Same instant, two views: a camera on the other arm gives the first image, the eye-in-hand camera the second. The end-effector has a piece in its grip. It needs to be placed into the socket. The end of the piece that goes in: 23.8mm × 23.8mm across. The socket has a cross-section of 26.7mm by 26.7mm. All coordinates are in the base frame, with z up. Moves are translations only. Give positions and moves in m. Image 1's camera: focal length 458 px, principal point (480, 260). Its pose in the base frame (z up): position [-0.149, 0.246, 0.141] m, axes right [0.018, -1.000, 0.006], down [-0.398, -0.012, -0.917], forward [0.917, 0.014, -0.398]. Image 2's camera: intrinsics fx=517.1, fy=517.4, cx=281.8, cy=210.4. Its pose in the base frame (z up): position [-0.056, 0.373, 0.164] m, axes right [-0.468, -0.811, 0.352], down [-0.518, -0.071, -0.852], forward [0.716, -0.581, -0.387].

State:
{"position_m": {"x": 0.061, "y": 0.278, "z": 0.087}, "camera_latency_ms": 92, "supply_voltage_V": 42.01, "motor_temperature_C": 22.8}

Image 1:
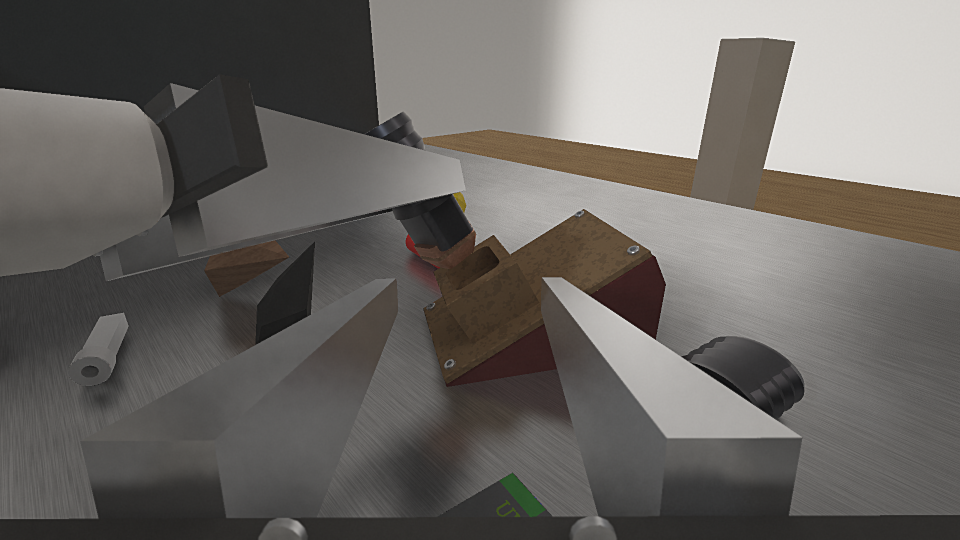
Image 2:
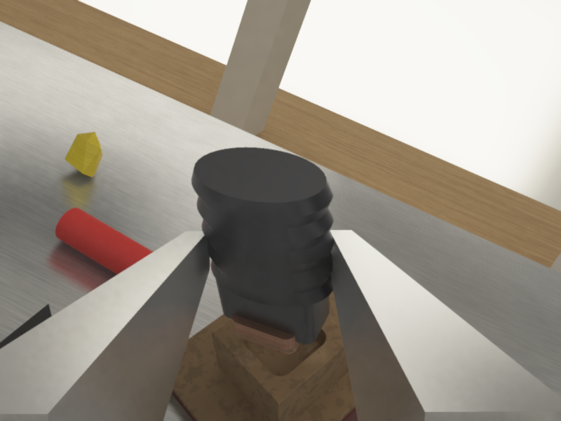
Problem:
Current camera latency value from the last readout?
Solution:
92 ms
